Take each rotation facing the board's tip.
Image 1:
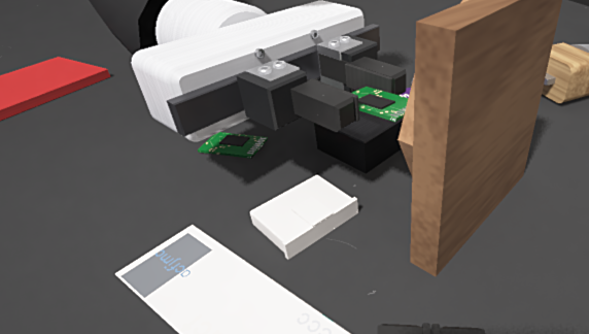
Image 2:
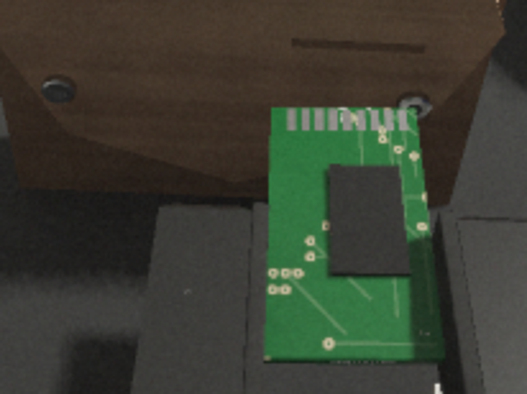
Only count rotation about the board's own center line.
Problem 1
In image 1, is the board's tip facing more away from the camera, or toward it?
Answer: Toward
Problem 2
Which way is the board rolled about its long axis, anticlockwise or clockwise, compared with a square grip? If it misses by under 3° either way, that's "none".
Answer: Clockwise
